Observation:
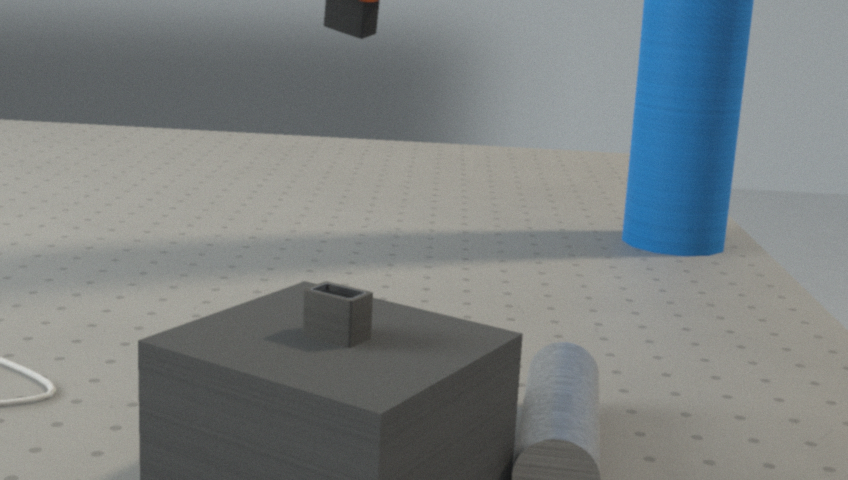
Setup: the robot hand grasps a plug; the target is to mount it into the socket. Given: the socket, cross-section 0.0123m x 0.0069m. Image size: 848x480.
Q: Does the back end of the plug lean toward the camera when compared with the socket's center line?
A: Yes

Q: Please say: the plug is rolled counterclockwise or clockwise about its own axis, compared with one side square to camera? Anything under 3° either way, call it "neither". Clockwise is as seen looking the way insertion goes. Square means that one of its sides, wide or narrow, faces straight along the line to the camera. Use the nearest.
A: Clockwise

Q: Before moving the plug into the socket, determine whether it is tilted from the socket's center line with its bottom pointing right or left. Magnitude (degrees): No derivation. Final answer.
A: 3° left

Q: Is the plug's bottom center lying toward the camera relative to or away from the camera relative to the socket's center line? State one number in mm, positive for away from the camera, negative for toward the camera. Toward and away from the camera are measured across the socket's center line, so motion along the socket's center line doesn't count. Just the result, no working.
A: 1.1

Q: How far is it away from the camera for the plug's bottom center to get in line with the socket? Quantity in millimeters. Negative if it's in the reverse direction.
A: -1.1

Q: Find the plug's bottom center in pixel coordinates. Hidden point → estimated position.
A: [349, 30]

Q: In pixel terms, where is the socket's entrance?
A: [338, 291]

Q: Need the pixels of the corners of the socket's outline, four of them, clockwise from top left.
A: [310, 289], [327, 283], [365, 292], [350, 298]

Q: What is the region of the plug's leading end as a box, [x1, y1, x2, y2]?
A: [322, 21, 377, 39]

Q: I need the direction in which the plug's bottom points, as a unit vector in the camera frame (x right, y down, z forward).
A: [-0.12, 0.87, 0.47]

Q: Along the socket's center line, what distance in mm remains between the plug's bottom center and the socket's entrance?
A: 65.9 mm

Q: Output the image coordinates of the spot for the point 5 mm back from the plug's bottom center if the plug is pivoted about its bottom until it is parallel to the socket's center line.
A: [350, 9]

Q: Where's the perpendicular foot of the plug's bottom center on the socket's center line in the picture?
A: [346, 30]

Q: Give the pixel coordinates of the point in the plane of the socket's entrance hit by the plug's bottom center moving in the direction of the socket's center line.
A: [341, 289]
